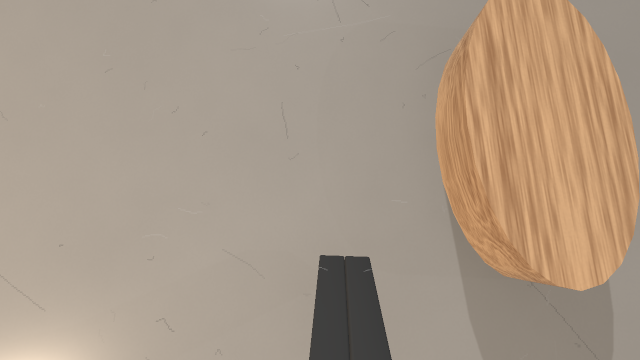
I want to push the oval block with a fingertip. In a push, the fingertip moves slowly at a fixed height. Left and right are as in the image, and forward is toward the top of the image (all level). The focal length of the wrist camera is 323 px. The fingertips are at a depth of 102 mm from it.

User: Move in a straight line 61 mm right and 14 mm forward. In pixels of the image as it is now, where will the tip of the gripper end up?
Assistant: [531, 225]

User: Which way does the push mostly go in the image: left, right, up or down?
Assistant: right

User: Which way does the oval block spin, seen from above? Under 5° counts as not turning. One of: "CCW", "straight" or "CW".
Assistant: CCW
